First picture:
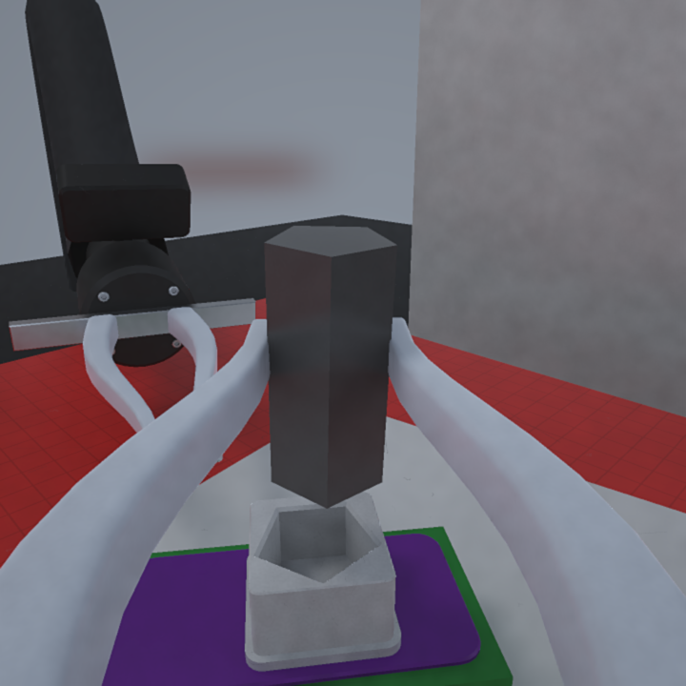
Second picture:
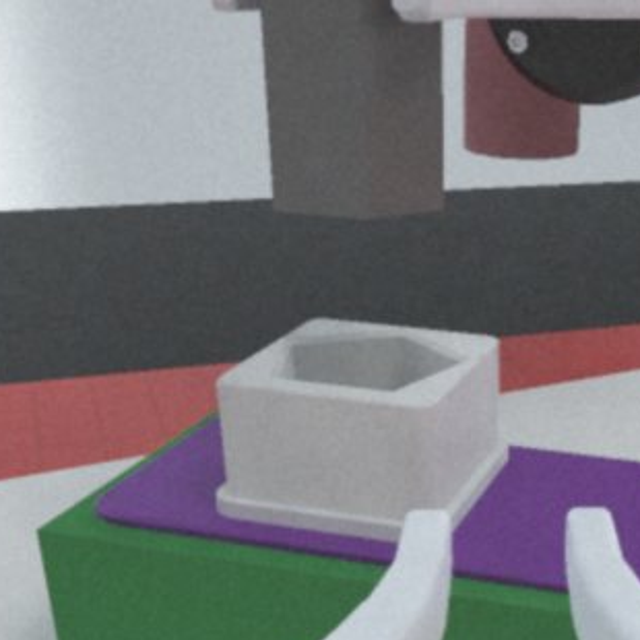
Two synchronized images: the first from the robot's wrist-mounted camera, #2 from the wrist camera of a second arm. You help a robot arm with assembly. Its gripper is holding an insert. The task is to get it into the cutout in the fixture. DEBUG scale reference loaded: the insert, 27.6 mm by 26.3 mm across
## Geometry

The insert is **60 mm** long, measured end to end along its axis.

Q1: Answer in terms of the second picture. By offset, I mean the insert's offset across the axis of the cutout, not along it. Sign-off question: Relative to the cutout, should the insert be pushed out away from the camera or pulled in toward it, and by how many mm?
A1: In toward the camera, 5.8 mm

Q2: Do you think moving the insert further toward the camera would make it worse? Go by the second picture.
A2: No

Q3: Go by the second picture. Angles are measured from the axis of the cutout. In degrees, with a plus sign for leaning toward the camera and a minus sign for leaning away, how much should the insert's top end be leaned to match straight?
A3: +4°

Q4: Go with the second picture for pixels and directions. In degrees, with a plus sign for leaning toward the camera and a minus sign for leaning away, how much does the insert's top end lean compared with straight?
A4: -4°
